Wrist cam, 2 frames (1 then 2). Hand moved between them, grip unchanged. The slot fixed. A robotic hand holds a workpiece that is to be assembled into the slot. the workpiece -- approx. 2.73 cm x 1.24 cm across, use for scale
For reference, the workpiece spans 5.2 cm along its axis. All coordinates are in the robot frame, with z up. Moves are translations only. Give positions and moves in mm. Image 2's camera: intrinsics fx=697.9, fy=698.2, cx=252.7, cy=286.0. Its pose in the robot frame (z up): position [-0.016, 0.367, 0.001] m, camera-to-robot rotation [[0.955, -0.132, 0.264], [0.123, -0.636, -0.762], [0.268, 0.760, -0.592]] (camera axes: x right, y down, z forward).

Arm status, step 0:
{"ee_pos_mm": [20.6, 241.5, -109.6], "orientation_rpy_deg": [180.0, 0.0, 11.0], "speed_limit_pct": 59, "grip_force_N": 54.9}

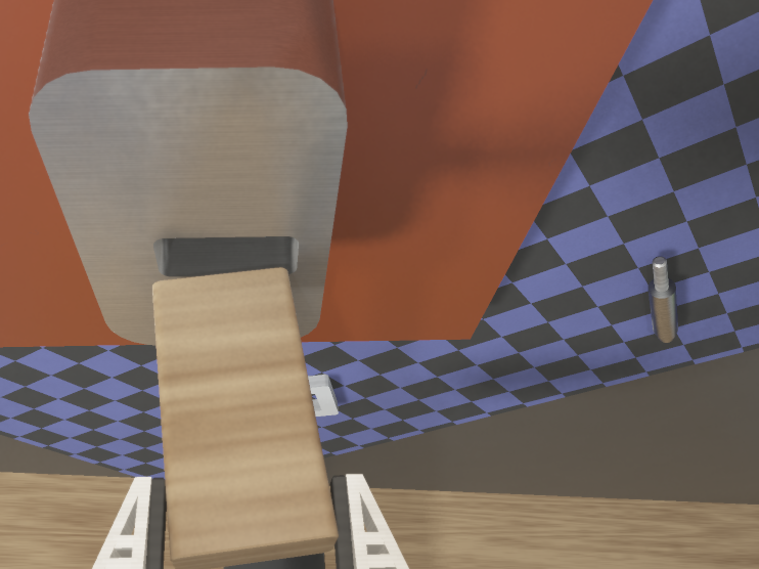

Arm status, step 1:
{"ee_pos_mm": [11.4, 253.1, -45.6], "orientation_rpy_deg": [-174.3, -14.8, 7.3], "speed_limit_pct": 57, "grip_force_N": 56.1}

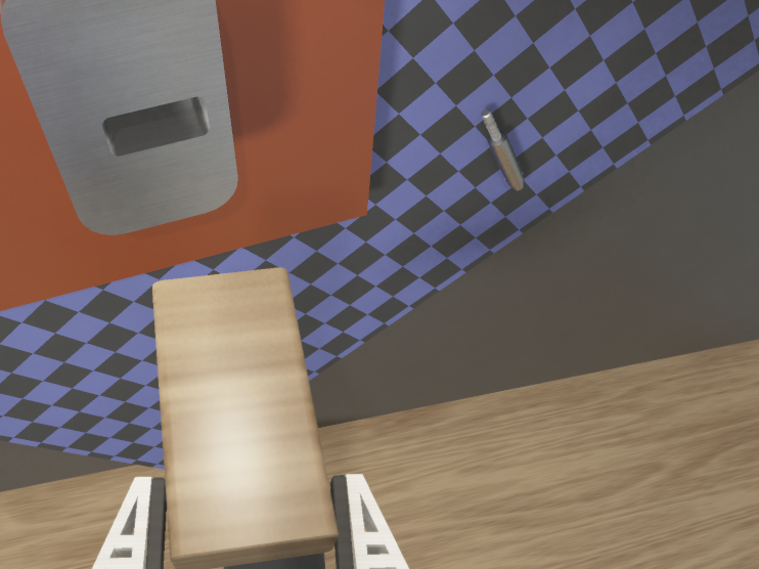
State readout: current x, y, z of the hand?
[11.4, 253.1, -45.6]
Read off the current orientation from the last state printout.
[-174.3, -14.8, 7.3]
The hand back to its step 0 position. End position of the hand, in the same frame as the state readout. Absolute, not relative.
[20.6, 241.5, -109.6]
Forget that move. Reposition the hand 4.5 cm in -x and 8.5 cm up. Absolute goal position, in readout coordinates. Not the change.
[-33.6, 253.1, 39.4]
